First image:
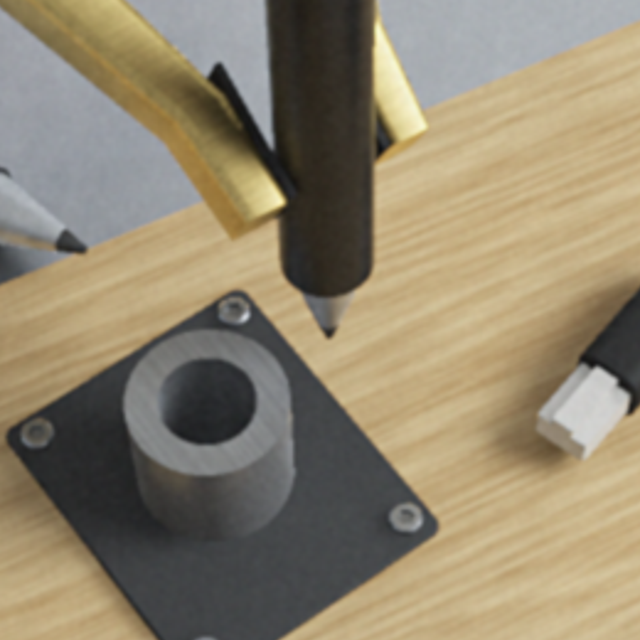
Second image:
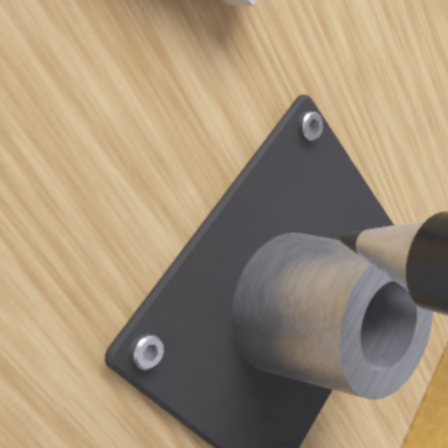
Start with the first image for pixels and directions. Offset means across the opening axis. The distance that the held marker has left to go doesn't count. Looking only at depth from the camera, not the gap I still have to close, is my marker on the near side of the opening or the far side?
It's on the far side.
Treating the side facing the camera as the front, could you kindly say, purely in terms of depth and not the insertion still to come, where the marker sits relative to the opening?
Behind it
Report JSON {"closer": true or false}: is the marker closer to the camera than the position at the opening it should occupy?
{"closer": false}
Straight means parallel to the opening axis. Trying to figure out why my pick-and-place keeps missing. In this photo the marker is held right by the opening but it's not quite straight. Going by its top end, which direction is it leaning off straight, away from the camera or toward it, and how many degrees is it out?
Away from the camera, 5°
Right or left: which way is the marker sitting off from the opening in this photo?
right
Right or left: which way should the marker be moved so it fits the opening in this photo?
left
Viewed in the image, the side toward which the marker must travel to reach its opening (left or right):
Left
